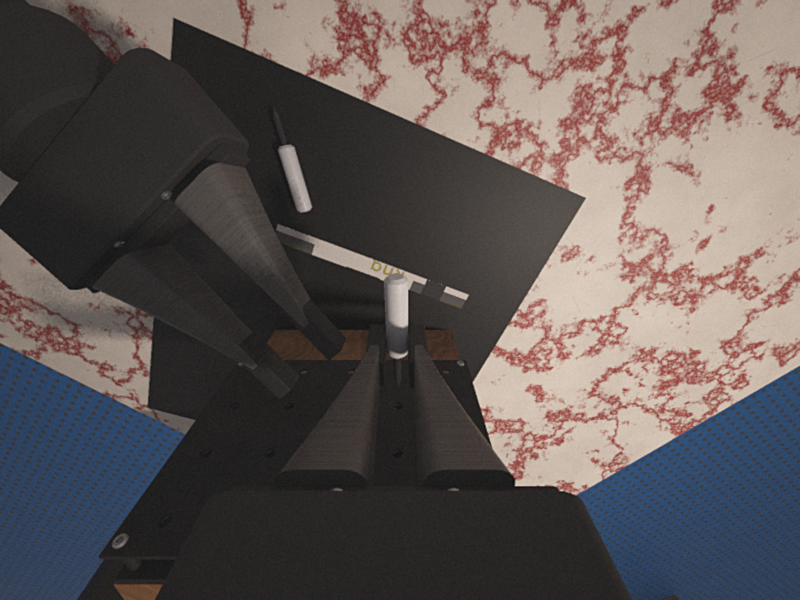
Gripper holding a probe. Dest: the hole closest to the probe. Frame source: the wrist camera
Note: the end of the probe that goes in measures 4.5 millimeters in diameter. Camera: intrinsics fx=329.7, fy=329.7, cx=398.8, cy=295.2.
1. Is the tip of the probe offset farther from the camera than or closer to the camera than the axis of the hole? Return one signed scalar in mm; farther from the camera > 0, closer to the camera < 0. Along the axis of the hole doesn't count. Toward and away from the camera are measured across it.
+1.7
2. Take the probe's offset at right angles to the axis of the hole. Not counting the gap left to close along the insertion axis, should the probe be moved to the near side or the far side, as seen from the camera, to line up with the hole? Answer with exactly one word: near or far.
near
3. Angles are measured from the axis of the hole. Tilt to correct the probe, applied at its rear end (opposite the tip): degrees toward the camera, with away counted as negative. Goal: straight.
-2°
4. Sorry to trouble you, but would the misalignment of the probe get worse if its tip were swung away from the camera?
Yes
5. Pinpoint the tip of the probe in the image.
[398, 386]
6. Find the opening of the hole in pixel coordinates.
[398, 405]
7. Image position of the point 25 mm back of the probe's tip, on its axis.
[397, 356]
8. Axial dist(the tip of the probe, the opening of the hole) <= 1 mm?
No
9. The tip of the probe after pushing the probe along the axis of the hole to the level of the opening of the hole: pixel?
[398, 403]
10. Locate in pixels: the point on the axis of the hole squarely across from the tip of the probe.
[398, 388]
